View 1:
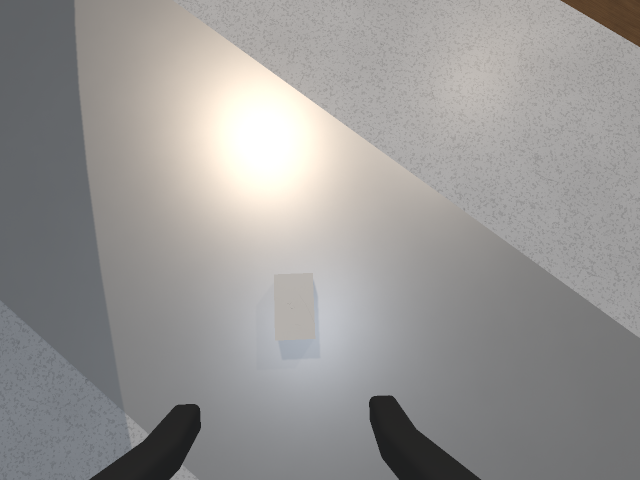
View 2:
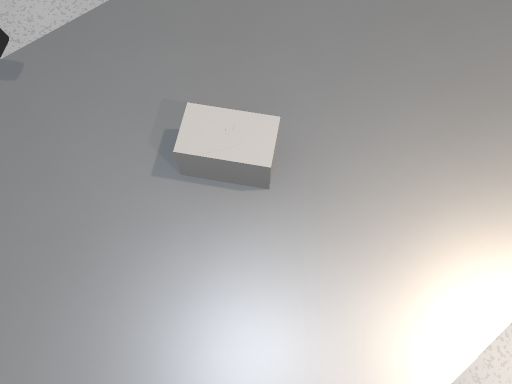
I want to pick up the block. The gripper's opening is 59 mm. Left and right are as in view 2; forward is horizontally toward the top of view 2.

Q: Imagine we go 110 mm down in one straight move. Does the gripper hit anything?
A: Yes.
